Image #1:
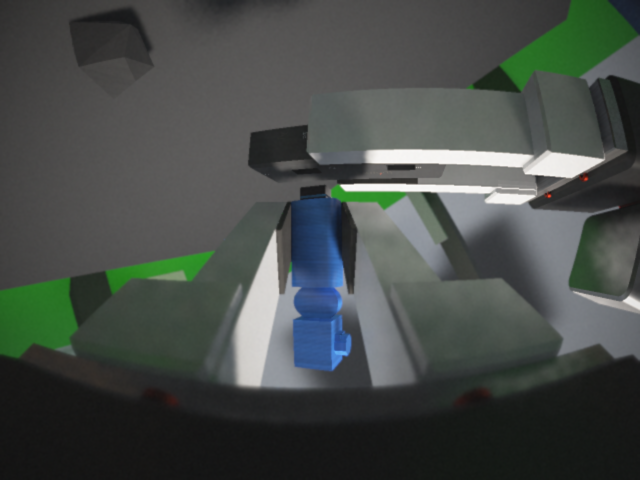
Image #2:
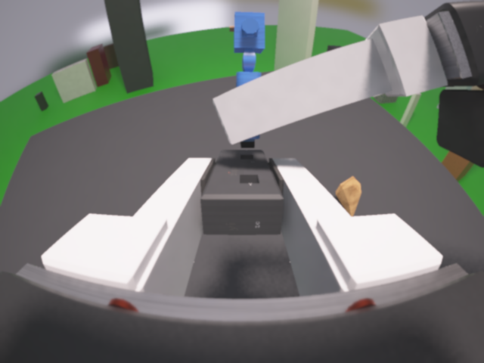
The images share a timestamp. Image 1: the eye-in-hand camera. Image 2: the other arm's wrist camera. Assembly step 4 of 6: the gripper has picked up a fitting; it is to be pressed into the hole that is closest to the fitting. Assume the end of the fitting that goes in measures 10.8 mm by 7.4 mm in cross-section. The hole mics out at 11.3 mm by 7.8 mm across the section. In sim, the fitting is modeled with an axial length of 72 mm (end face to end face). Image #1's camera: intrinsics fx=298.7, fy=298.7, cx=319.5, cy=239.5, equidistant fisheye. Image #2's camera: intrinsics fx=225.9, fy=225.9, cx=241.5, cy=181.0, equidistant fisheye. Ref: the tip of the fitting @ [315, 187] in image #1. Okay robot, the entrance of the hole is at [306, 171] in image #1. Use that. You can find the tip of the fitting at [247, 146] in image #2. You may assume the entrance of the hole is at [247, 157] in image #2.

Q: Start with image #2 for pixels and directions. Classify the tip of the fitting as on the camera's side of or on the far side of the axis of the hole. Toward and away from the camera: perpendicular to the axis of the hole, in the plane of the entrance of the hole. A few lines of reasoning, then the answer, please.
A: Image #2: tip at [247, 146], hole at [247, 157]
Image #1: tip at [315, 187], hole at [306, 171]
Let g be the gap along the axis, d the offset away from image #2's camera, and s the offset to the right in image #2
s ≈ -0.1 mm
In image #2 it looks 6.1 mm out along the axis: 0.97 g + 0.23 d = 6.1
In image #1 it looks 3.8 mm across the axis (right is positive): -0.95 d - 0.32 s = 3.8
Solving: g = 7.2 mm, d = -4.0 mm
=> camera's side
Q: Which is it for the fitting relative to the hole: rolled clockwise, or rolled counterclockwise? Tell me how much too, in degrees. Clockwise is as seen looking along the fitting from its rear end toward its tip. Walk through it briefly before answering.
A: Across its tip, its midline runs from [240, 146] to [253, 146]
Matched to the hole, that would run from [240, 145] to [253, 146]
So it's rolled about 2° counterclockwise
=> counterclockwise, 2°
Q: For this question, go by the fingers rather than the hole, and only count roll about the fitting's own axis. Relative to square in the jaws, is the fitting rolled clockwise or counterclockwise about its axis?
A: counterclockwise
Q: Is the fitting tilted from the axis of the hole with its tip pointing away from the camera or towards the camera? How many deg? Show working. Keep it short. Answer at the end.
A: If it were straight, the fitting would be seen about 79° from end-on
It's seen about 76° from end-on
Its rear end leans 79 - 76 = 3° towards the camera, so its tip points away from the camera
=> away, 3°
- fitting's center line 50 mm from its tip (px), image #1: [317, 311]
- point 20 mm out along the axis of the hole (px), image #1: [305, 218]
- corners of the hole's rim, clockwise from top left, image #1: [290, 169], [317, 167], [322, 173], [297, 174]
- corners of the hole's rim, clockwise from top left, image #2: [240, 154], [253, 154], [254, 159], [240, 159]
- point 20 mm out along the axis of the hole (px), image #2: [247, 122]
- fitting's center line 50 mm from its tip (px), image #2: [248, 55]
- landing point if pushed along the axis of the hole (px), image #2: [246, 158]
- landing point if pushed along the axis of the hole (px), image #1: [316, 170]
